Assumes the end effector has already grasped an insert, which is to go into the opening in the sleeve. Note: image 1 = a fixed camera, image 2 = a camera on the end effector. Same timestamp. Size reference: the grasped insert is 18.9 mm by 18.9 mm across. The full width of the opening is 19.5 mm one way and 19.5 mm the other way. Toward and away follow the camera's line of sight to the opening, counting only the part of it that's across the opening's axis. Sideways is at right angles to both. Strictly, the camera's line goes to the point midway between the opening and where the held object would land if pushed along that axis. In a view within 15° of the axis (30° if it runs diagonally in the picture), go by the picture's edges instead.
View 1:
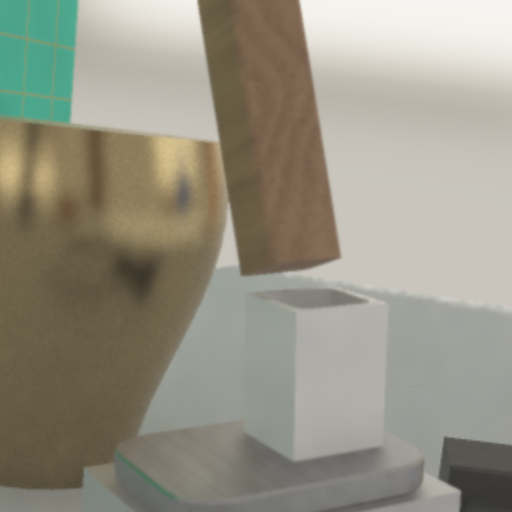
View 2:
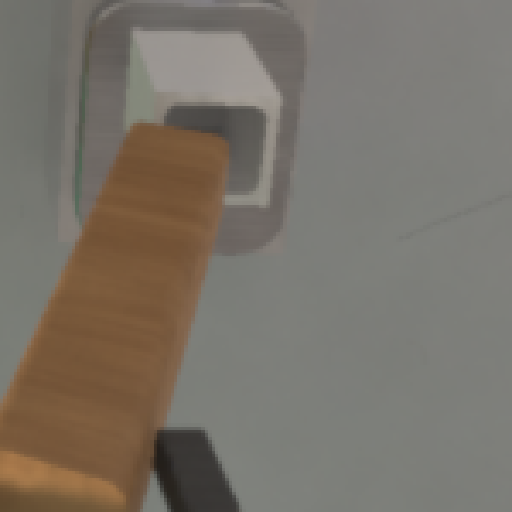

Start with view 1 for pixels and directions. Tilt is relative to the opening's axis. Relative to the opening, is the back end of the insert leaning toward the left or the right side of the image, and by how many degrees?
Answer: Toward the left side, 10 degrees
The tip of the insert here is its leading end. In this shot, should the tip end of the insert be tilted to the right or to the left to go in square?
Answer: It should be tilted to the left.
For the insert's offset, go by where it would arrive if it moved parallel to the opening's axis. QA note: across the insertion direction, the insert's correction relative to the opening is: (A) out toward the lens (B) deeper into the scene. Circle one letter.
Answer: A
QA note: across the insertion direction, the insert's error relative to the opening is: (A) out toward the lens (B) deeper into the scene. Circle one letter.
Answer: B
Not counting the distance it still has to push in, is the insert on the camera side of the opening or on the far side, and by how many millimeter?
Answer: On the far side, 6 mm.
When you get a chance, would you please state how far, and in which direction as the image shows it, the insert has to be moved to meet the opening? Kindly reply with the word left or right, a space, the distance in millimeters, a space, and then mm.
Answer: right 6 mm
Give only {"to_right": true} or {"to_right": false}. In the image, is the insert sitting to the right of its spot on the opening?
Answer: {"to_right": false}
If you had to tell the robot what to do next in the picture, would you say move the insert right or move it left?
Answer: I'd say move it right.
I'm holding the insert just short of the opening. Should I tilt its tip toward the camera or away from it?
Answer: Away from the camera.
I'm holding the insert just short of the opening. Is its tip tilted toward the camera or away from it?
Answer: Toward the camera.
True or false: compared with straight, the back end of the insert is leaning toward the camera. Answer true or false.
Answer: false
